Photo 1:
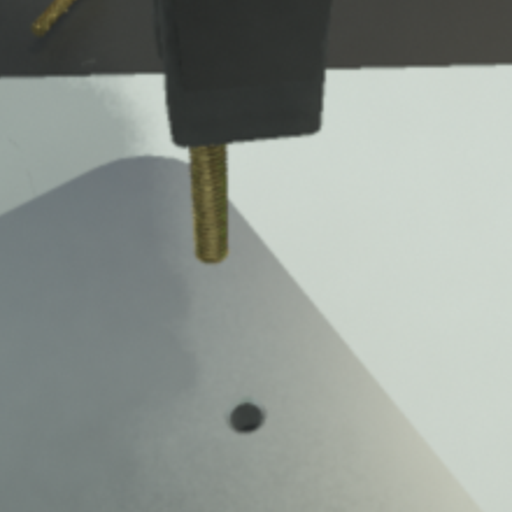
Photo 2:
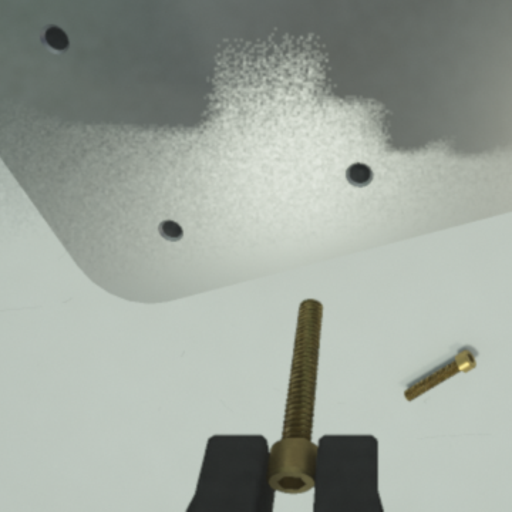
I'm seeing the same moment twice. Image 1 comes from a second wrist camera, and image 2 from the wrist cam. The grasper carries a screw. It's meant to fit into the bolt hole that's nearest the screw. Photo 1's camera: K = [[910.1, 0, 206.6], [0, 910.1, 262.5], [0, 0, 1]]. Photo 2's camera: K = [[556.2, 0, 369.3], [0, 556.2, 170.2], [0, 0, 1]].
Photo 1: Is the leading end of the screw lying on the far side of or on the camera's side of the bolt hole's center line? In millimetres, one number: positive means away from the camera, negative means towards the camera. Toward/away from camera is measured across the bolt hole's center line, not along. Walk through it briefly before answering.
Photo 1: tip at x=211, y=252, bolt hole at x=245, y=415
Photo 2: tip at x=311, y=306, bolt hole at x=359, y=175
Let g be the gap along the axis, d the offset away from photo 1's camera, and s the offset to the right in photo 1
s ≈ 1.0 mm
In photo 1 it looks 18.4 mm out along the axis: 0.49 g + 0.87 d - 0.01 s = 18.4
In photo 2 it looks 22.0 mm out along the axis: 0.47 g - 0.22 d + 0.86 s = 22.0
Solving: g = 43.4 mm, d = -3.3 mm
=> -3.3

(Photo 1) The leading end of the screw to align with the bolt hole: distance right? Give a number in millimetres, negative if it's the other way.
-1.0

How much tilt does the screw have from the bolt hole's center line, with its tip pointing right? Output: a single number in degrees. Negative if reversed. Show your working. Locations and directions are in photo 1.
Tip at x=211, y=252
10 mm back along its center line: x=209, y=185
If it were straight, that would be at x=196, y=193
The difference has a component of 14.4 px right
At about 9.59 px/mm, that's 14.4 / 9.59 = 1.5 mm
Its back end leans asin(1.5 / 10) = 9° that way, so its tip points left
=> -9
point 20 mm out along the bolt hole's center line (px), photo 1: x=226, y=344
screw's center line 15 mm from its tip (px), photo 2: x=301, y=391
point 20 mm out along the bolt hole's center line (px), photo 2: x=349, y=221
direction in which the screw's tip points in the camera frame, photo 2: [0.00, -0.58, 0.82]
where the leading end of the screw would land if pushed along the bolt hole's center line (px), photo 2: x=344, y=179
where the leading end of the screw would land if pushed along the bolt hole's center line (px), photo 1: x=256, y=433
